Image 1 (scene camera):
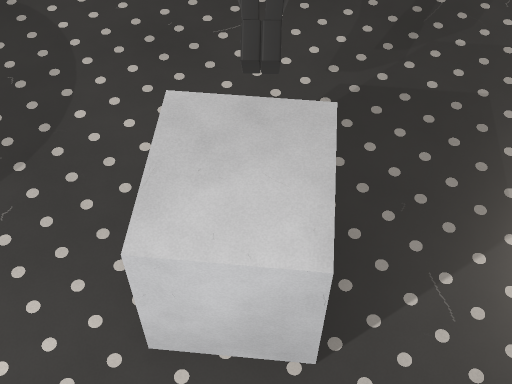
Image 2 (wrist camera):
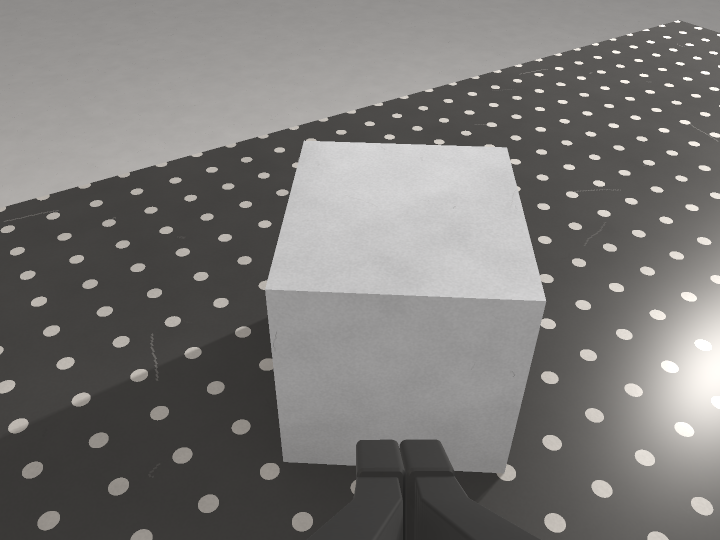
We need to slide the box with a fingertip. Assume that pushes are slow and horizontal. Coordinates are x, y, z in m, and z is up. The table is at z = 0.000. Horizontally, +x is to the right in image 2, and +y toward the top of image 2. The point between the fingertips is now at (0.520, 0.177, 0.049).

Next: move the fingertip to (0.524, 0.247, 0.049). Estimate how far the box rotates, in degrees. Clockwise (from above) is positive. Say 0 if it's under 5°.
0

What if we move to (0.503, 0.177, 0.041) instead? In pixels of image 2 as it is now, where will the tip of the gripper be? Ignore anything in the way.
(321, 518)

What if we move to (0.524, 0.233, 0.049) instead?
(405, 317)

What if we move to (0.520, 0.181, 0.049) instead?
(398, 484)
